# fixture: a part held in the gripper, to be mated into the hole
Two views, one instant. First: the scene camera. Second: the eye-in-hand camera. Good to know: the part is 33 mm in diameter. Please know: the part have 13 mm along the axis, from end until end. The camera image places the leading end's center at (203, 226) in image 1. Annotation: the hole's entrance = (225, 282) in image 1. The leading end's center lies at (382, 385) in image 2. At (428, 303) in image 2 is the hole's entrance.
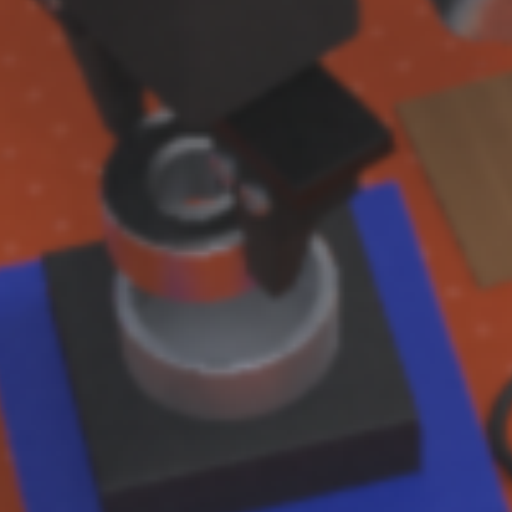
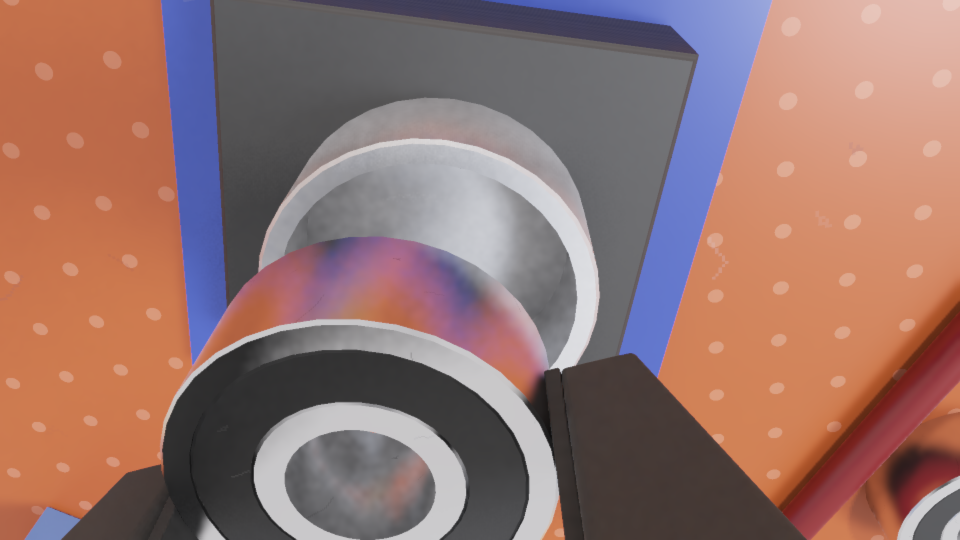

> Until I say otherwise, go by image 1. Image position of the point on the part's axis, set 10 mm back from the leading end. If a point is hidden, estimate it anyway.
(198, 189)

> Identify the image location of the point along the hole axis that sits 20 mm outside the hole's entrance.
(217, 209)

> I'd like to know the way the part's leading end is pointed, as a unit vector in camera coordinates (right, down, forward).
[-0.05, 0.66, 0.75]

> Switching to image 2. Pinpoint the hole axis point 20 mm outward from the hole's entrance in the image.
(408, 423)

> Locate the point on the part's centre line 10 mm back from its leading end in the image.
(366, 457)

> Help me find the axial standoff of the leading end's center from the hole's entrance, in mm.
12.3

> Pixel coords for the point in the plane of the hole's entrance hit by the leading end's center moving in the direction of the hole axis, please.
(398, 317)

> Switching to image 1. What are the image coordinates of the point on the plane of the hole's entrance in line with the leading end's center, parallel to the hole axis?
(208, 271)

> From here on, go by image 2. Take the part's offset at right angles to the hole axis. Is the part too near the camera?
No

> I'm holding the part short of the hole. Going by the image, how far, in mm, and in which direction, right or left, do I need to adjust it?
3.0 mm, right

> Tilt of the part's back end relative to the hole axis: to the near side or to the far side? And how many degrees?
0°
